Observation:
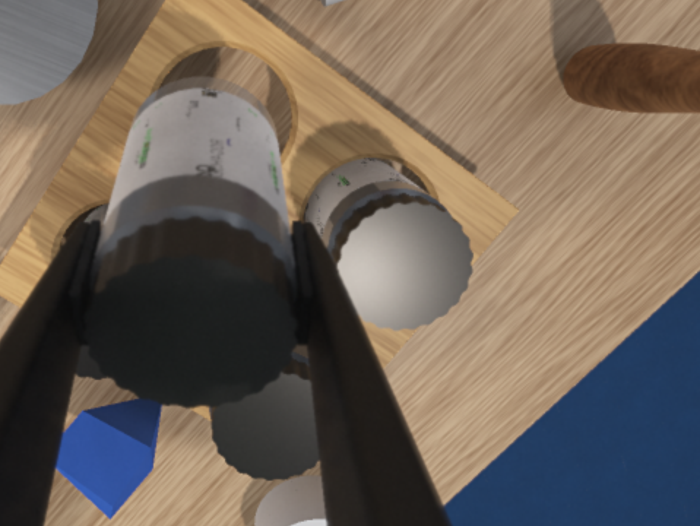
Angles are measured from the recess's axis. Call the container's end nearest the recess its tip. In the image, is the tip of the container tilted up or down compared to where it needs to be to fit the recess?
up
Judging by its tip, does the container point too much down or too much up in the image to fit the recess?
up
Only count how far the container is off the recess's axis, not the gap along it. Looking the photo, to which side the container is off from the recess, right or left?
Left
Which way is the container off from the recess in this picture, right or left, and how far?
Left, 5.3 mm
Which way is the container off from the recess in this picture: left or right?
left
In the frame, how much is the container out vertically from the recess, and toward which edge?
2.4 mm, toward the bottom edge
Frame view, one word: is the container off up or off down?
down
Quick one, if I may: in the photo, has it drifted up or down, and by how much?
Down, 2.4 mm
